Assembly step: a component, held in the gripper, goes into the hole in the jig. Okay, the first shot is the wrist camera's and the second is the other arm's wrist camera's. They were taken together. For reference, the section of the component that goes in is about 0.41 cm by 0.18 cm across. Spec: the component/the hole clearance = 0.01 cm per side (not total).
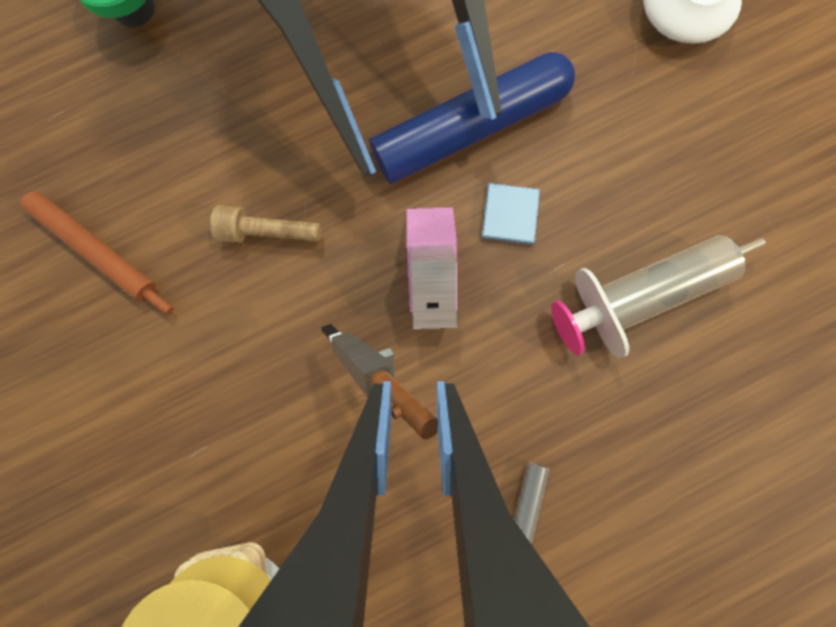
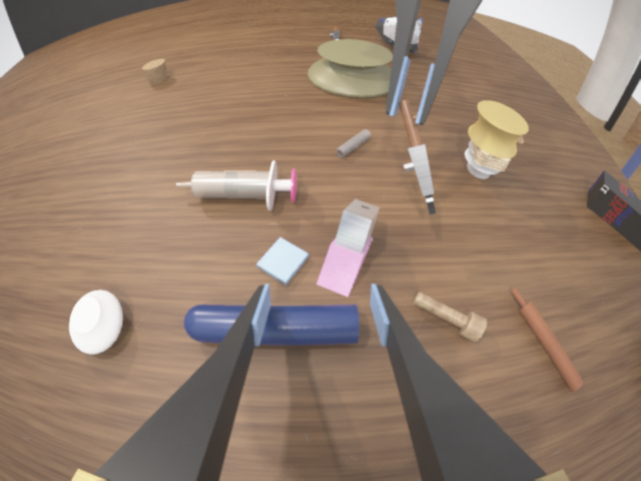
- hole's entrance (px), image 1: x=432, y=305
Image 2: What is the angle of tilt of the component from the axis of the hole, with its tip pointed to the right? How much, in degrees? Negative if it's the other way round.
32
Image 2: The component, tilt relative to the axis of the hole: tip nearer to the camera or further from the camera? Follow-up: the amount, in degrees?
nearer, 6 deg
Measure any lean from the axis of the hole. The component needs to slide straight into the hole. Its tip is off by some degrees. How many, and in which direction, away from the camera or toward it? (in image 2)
6 degrees, toward the camera.
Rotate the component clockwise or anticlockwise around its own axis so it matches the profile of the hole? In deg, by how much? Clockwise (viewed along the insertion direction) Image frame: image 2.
Can't tell exactly from this view: somewhere between 10 deg clockwise and 21 deg anticlockwise. A closer look or another angle would help.
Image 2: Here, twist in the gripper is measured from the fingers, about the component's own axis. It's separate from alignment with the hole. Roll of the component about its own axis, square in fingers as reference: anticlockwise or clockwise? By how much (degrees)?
Can't tell exactly from this view: somewhere between 0 deg and 30 deg anticlockwise. I'd look again from closer, or from another side.
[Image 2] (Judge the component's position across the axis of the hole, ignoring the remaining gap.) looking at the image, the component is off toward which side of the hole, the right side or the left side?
the right side
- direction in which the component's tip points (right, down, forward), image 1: [-0.54, -0.37, 0.76]
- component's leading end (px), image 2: x=432, y=213
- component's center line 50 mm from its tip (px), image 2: x=412, y=131
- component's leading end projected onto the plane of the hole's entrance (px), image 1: x=330, y=317
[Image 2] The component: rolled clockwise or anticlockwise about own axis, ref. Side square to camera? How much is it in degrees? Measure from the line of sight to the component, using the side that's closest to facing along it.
Unclear from this view: somewhere between 24 deg clockwise and 45 deg anticlockwise. I'd look again from closer, or from another side.
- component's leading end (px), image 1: x=326, y=327
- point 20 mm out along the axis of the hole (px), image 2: x=374, y=176
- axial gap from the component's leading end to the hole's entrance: 9.4 mm
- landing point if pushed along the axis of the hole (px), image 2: x=427, y=227
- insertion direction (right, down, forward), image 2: [-0.22, 0.87, 0.44]
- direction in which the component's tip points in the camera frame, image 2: [0.27, 0.94, 0.18]
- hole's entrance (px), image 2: x=365, y=207
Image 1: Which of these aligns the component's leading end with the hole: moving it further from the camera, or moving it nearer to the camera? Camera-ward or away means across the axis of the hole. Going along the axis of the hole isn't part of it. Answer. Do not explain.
nearer
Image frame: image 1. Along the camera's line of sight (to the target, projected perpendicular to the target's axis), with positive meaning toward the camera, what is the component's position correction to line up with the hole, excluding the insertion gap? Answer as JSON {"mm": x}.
{"mm": 11.5}
